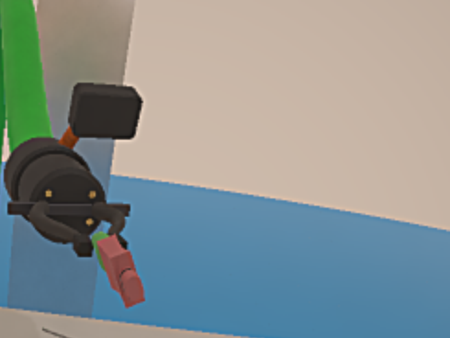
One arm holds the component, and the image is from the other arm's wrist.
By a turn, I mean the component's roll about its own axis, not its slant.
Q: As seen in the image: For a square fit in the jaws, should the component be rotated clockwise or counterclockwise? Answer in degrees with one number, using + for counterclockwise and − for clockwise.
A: -23

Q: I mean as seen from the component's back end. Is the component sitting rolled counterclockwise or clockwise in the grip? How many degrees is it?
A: 23 degrees clockwise

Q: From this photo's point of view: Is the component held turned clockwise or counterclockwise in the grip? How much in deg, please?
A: 23 degrees counterclockwise

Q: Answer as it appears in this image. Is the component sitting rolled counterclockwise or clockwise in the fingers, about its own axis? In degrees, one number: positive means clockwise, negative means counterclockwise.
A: -23

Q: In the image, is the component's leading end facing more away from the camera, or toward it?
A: toward
